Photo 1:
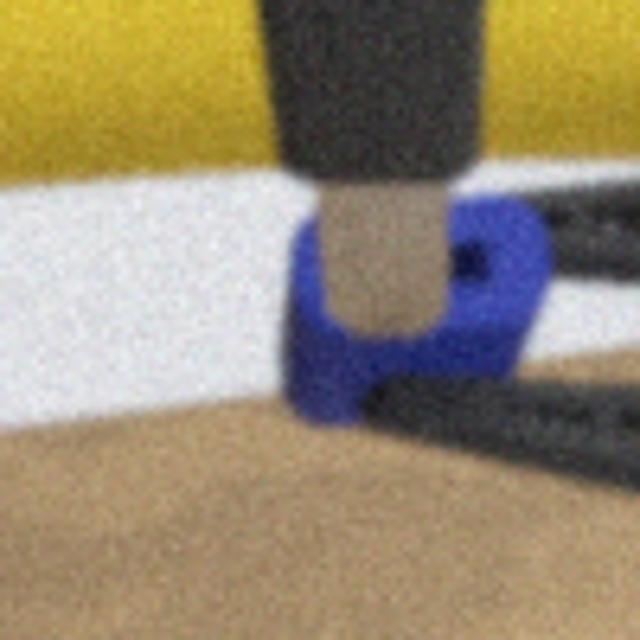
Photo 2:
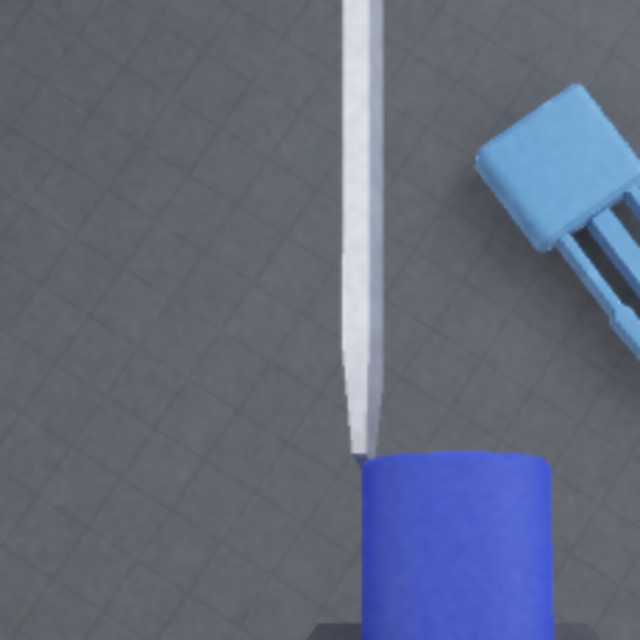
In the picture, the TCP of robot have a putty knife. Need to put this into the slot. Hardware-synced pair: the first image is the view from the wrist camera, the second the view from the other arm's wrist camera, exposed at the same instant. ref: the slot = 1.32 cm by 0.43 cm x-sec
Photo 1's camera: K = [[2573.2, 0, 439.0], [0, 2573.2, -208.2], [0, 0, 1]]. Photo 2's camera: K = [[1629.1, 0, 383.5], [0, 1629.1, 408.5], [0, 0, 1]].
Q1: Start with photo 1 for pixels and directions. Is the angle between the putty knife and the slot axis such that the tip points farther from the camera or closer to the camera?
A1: farther

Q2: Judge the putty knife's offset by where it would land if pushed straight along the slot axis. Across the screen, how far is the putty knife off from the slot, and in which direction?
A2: 1.4 mm to the left

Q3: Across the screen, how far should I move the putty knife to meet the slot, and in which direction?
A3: 1.4 mm to the right

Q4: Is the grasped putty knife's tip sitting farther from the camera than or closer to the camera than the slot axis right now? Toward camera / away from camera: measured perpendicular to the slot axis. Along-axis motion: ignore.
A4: closer

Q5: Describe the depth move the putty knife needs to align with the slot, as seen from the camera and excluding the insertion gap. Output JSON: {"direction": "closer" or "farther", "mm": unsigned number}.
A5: {"direction": "farther", "mm": 7.5}

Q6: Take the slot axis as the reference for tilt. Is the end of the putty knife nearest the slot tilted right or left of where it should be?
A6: right

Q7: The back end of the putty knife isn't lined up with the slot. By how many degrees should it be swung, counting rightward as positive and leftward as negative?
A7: +5°
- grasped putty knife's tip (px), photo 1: (389, 330)
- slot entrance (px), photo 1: (421, 265)
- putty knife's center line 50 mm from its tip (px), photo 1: (378, 126)
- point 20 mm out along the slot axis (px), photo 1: (442, 188)
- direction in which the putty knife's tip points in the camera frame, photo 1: [0.00, 0.49, 0.87]
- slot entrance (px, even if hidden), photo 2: (448, 473)
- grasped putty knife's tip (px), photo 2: (363, 461)
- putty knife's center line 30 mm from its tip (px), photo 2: (363, 113)
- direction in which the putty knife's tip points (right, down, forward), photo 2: [0.00, 0.97, -0.26]
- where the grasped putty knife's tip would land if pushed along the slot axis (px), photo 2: (363, 480)
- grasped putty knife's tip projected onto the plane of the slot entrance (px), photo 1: (388, 335)
